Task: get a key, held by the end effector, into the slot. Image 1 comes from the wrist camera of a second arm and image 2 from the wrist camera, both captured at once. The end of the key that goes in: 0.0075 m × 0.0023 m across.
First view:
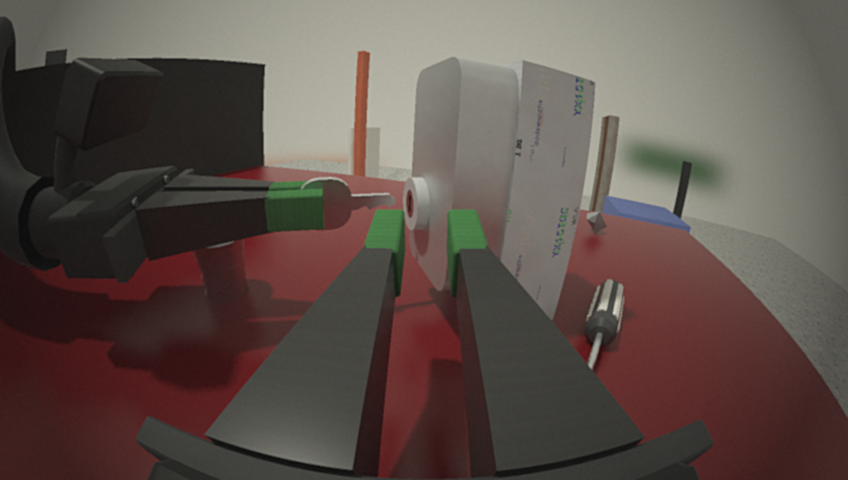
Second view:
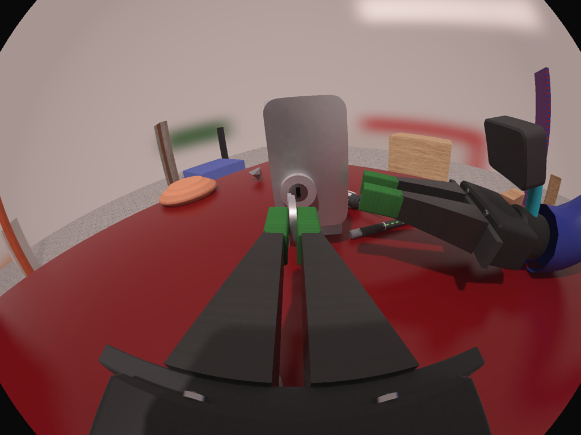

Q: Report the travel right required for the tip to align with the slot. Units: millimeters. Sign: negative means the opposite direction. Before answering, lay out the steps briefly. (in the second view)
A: Tip at [289, 196], slot at [298, 192]
Gap along the axis ≈ 6.0 mm
Pushed straight in, it lands at [289, 193]
Its miss has a component of 9.1 px left
Scale that way ≈ 1.45 px/mm
Offset = 9.1 / 1.45 = 6.3 mm
Final answer: 6.3

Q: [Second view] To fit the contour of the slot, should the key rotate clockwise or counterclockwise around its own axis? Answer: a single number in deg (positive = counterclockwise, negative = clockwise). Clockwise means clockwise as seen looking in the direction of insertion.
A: 5

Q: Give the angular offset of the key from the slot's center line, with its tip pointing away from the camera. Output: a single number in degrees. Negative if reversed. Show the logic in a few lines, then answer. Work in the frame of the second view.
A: If it were straight, the key would be seen about 22° from end-on
It's seen about 22° from end-on
Its tail end leans 22 - 22 = 0°
Final answer: 0

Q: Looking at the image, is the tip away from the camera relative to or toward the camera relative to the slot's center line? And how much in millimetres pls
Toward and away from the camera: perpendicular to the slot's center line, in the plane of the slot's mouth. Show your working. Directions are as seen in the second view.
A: The second view: tip at [289, 196], slot at [298, 192]
The first view: tip at [394, 200], slot at [409, 203]
Let g be the gap along the axis, d the offset away from the second view's camera, and s the offset to the right in the second view
s ≈ -6.3 mm
In the second view it looks 2.3 mm out along the axis: 0.36 g + 0.93 d + 0.06 s = 2.3
In the first view it looks 7.4 mm out along the axis: 0.96 g + 0.09 d - 0.25 s = 7.4
Solving: g = 6.0 mm, d = 0.6 mm
Final answer: away, 0.6 mm
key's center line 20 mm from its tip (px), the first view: [354, 202]
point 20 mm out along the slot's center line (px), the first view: [368, 205]
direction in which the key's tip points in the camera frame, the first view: [0.93, -0.07, 0.36]
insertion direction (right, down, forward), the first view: [0.95, -0.05, 0.31]
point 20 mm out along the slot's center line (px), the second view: [299, 204]
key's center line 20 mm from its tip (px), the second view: [290, 209]
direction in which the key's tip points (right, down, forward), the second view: [-0.05, -0.46, 0.89]
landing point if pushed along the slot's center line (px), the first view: [406, 200]
